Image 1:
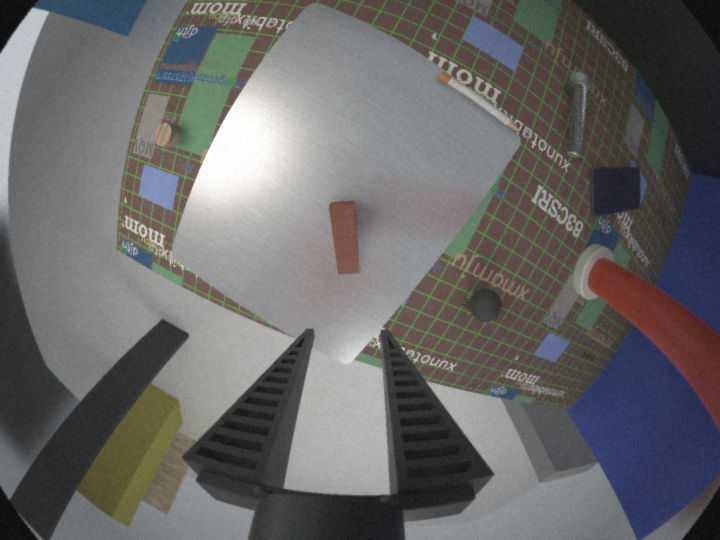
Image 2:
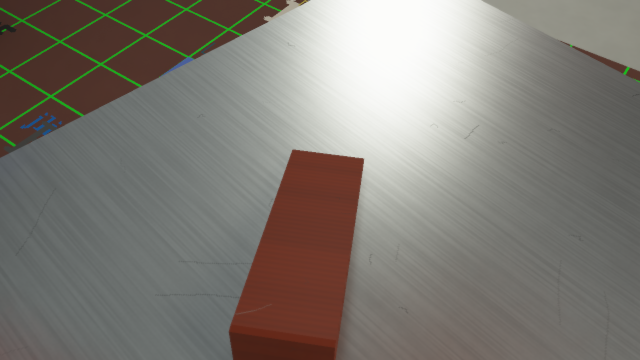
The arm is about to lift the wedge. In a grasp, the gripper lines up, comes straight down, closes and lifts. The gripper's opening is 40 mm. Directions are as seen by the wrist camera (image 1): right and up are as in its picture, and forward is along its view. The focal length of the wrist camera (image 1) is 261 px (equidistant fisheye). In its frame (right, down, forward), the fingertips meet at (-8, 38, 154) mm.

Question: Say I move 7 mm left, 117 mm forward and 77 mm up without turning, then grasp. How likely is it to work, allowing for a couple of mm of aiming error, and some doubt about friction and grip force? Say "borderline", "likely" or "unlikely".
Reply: unlikely
